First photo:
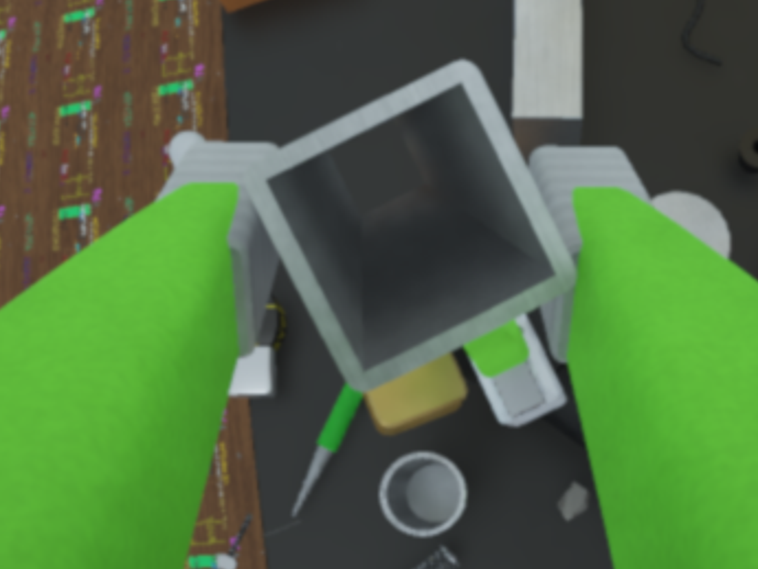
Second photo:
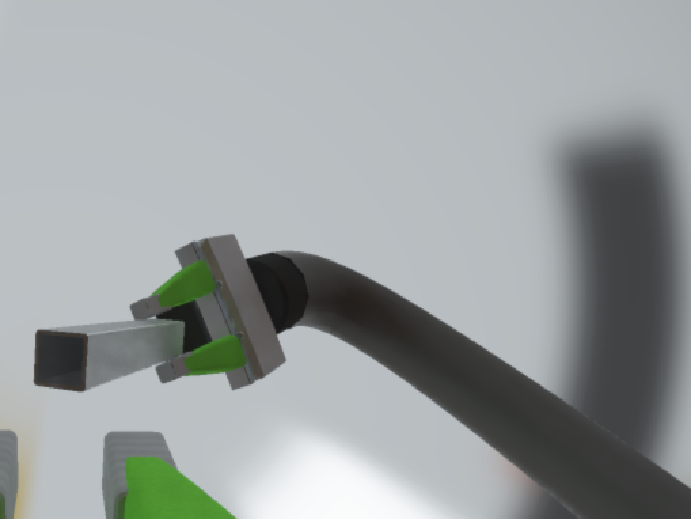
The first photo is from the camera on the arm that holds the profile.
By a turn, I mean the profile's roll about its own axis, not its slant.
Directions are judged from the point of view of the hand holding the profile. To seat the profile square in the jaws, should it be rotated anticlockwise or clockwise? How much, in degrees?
27.3 degrees clockwise

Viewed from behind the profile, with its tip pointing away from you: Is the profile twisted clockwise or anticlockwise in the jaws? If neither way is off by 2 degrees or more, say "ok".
Anticlockwise

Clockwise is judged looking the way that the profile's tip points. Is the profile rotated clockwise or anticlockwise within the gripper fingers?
Anticlockwise

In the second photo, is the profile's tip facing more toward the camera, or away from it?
Toward

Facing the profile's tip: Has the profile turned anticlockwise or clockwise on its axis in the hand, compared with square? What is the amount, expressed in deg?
27.3 degrees clockwise
